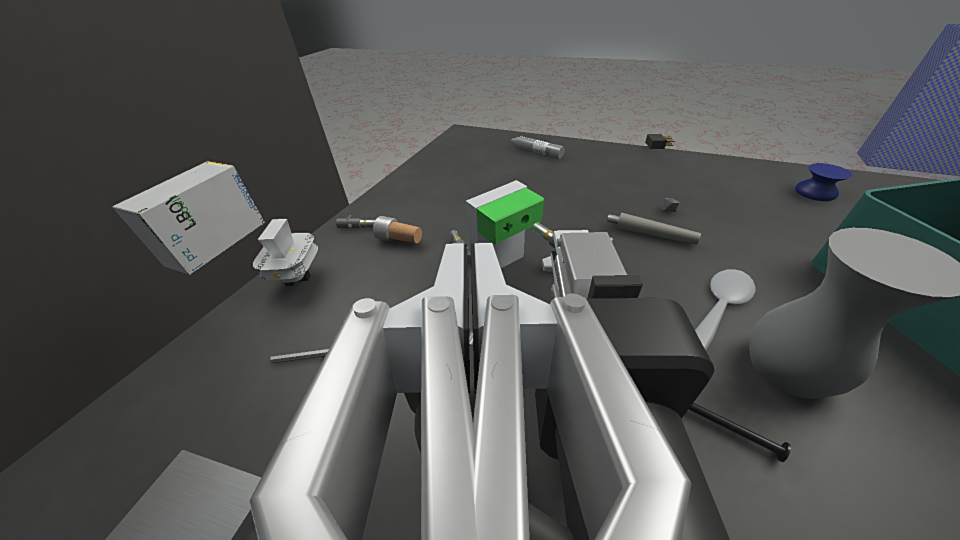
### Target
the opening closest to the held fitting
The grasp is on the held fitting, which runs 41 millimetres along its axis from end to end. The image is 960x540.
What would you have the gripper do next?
It's lined up and straight, so push it straight in.
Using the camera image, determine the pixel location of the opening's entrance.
(525, 219)
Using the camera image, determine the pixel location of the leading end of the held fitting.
(535, 226)
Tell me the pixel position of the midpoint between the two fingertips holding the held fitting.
(568, 244)
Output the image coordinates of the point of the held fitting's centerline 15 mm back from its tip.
(551, 237)
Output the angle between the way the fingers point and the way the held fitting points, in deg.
37°
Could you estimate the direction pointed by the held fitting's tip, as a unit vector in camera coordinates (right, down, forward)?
[-0.58, -0.53, 0.62]
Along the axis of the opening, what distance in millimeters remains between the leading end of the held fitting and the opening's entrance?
10.9 mm
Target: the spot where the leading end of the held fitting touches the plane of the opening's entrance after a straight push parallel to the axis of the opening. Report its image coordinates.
(525, 219)
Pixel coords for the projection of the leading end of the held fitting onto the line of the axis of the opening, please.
(535, 226)
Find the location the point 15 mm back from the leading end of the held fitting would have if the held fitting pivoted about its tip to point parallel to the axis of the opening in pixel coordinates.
(551, 237)
